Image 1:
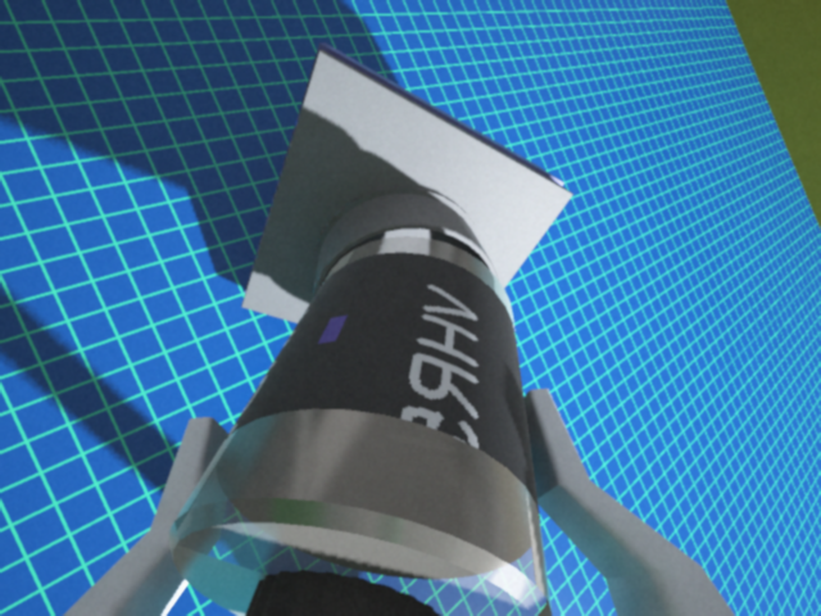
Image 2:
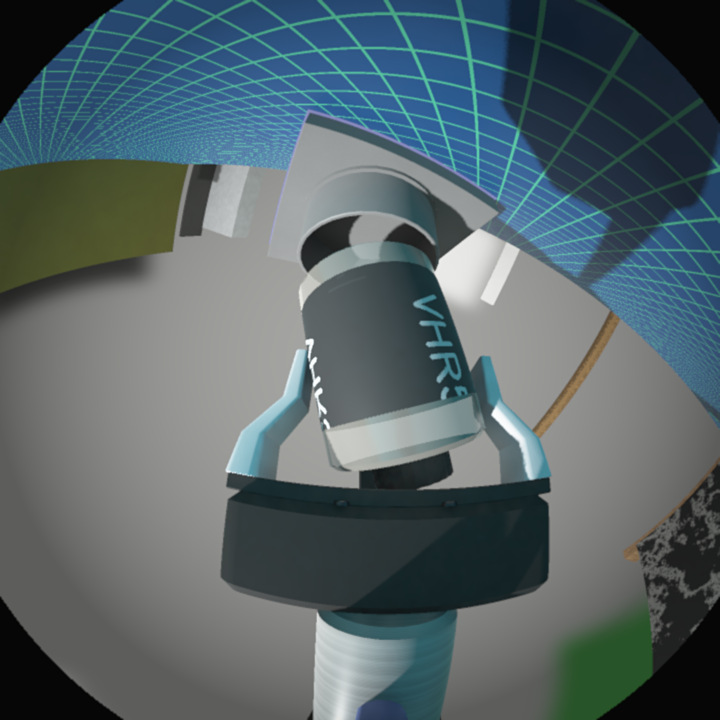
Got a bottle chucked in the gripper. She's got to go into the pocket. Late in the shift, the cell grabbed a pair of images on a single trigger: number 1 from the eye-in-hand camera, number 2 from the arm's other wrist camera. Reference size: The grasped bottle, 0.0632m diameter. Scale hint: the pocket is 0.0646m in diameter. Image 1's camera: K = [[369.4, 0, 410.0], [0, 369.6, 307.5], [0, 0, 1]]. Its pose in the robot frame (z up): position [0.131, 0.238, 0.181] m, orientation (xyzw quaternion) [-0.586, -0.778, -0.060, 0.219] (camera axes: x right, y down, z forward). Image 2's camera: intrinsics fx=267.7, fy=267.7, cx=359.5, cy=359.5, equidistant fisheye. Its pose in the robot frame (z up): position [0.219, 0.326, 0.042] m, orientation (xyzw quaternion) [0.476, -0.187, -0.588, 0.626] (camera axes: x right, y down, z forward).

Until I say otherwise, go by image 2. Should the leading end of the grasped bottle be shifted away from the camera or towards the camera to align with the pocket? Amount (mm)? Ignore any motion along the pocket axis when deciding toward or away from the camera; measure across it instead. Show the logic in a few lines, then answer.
Image 2: leading end at (366, 283), pocket at (368, 263)
Image 1: leading end at (414, 321), pocket at (408, 313)
Let g be the gap along the axis, d the offset away from image 2's camera, and s the offset to the right in image 2
s ≈ -0.6 mm
In image 2 it looks 9.8 mm out along the axis: 0.81 g + 0.59 d = 9.8
In image 1 it looks 3.2 mm out along the axis: 0.6 g - 0.78 d - 0.16 s = 3.2
Solving: g = 9.6 mm, d = 3.4 mm
=> towards, 3.4 mm
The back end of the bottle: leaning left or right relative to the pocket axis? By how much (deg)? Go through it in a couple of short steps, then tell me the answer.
Leading end at (366, 283)
50 mm back along its center line: (392, 386)
If it were straight, that would be at (361, 390)
The difference has a component of 31.3 px right
At about 2.44 px/mm, that's 31.3 / 2.44 = 12.8 mm
Its back end leans asin(12.8 / 50) = 15° that way, so its leading end points left
=> right, 15°
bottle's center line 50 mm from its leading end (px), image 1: (384, 458)
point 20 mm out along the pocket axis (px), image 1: (415, 350)
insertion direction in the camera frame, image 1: [-0.12, -0.58, 0.80]
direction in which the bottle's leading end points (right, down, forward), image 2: [-0.21, -0.94, 0.28]
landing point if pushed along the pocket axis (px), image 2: (366, 267)
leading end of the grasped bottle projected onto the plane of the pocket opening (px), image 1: (410, 304)
